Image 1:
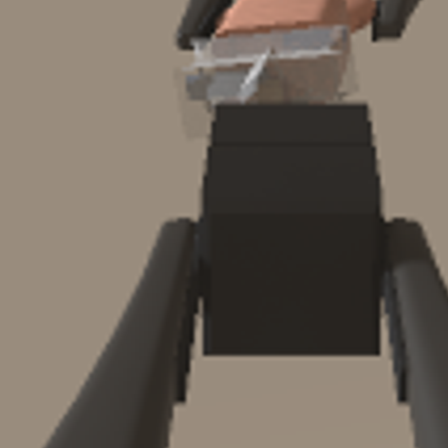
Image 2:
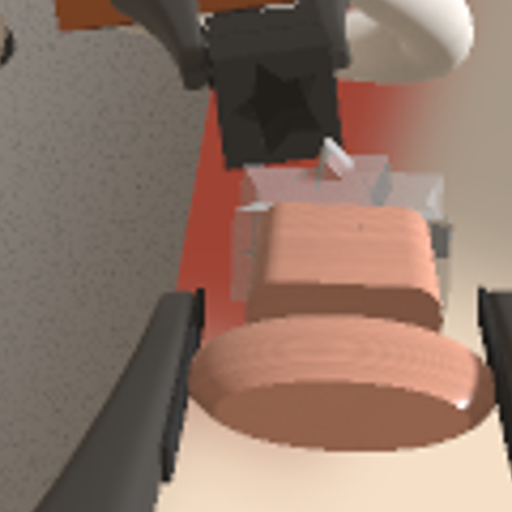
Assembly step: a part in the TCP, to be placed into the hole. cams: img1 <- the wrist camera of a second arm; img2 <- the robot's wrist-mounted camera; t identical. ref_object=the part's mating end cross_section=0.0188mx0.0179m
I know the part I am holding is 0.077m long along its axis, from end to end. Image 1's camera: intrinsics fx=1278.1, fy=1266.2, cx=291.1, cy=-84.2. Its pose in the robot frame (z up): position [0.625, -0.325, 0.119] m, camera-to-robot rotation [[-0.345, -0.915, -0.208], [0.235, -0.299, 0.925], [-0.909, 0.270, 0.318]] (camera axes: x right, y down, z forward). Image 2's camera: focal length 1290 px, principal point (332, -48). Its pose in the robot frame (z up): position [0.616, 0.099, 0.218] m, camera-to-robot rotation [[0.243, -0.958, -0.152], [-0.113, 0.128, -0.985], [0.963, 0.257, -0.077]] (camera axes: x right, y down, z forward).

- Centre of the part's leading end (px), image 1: (247, 128)
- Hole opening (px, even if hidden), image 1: (291, 169)
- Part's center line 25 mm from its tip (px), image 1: (268, 81)
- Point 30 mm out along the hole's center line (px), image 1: (291, 101)
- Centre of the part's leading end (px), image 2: (340, 176)
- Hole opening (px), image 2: (278, 108)
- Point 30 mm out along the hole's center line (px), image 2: (294, 160)
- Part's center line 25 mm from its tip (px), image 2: (341, 235)
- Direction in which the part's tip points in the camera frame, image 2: [0.00, -0.20, 0.98]
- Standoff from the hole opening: 28.7 mm
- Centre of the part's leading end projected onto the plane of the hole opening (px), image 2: (321, 125)
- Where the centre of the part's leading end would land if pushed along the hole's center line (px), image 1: (241, 196)
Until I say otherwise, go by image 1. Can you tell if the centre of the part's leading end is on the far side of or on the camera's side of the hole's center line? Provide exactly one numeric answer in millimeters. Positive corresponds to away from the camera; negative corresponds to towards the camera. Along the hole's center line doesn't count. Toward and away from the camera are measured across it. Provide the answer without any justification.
5.1
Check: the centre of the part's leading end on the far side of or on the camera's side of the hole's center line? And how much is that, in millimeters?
5.1 mm to the far side
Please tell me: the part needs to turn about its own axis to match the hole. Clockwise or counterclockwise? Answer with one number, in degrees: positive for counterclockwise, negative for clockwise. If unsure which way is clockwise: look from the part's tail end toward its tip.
9
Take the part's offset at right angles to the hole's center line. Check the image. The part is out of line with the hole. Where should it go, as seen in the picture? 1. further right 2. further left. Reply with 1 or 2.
1
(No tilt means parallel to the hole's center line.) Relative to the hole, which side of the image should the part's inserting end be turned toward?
Right
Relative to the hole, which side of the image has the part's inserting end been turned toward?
Left
